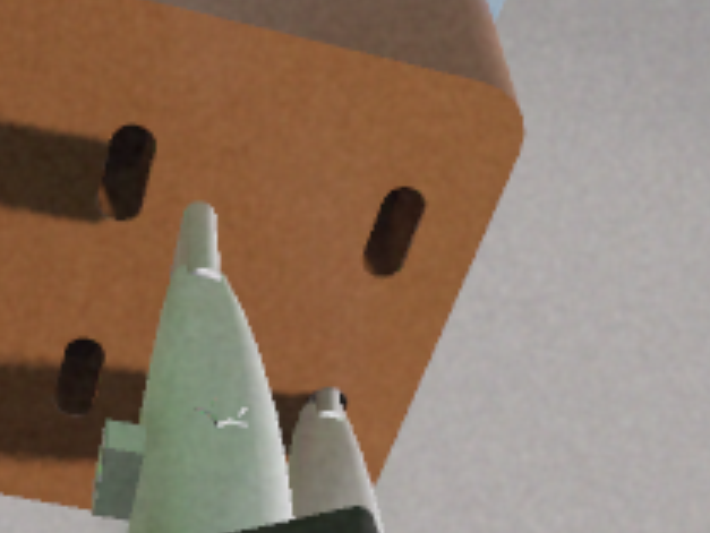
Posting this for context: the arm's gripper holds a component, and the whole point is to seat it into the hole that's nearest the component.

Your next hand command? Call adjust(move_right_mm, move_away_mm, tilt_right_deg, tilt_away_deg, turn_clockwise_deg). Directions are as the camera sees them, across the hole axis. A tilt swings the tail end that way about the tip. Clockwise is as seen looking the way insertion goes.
adjust(-6.5, -1.3, -1, 7, 2)
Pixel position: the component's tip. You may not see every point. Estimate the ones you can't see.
x=192, y=245
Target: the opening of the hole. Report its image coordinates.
x=126, y=174
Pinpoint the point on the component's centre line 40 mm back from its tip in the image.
x=204, y=497
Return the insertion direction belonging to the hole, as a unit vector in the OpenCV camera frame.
[-0.01, -0.71, 0.71]
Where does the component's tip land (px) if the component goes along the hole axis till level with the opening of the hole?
x=192, y=190
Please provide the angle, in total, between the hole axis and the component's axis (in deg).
7°
